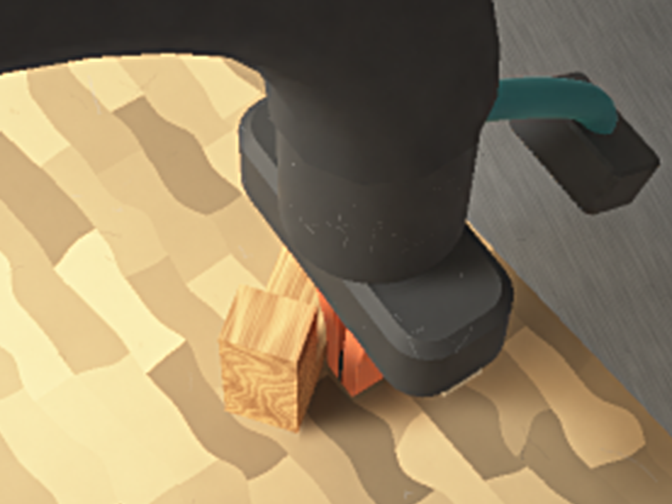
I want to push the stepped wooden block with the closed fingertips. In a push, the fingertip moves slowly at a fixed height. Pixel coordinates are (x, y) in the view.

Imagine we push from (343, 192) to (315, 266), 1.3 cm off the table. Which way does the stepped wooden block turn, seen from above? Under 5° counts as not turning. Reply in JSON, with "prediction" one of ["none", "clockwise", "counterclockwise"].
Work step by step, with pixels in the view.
In the view, it goes mostly down.
The center of mass is at (282, 338). Projected to the push's height, it's at (282, 351).
The push's line passes through the center of mass.
Pushing down, through the center of mass, slides it with almost no turn.
Answer: {"prediction": "none"}
